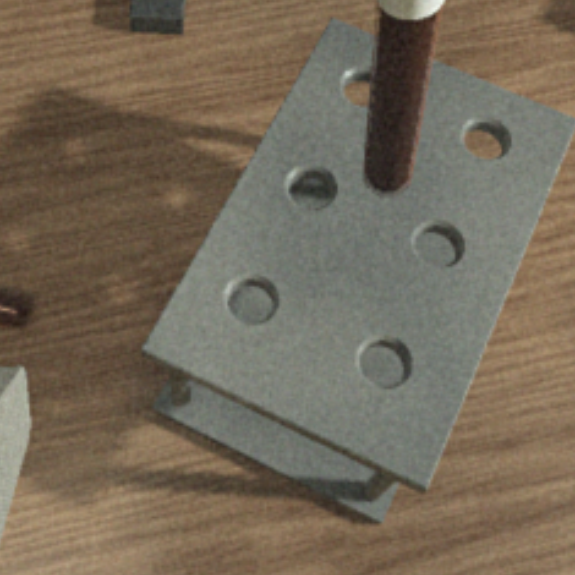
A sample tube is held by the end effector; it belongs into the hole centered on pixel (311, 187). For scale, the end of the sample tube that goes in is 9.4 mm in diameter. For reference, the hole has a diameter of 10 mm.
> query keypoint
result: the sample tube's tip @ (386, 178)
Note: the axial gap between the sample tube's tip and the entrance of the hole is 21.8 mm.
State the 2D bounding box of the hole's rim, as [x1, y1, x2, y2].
[288, 167, 333, 206]
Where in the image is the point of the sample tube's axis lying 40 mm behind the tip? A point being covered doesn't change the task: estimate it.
(404, 37)
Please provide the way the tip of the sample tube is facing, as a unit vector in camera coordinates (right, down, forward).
[0.10, 0.38, 0.92]
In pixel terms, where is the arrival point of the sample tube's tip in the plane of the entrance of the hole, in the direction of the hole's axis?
(366, 230)
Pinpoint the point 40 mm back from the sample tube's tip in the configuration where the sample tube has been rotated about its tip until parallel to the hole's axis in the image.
(440, 40)
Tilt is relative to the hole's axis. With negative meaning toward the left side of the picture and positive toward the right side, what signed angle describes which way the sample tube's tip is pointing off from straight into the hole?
+8°
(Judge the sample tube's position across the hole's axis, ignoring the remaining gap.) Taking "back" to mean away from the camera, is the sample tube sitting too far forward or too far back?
too far forward
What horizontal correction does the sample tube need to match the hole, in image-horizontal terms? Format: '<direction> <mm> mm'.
left 14.5 mm
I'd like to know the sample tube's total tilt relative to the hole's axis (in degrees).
8°
